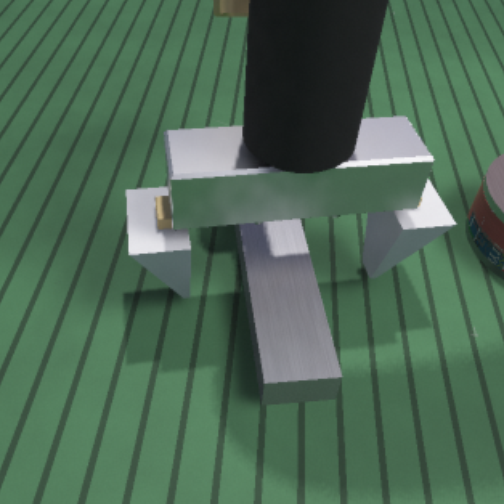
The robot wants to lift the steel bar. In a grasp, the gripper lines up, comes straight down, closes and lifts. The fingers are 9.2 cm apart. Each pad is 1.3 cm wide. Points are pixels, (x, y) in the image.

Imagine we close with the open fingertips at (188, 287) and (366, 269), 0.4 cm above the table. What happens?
It's held firmly, and lifts cleanly.
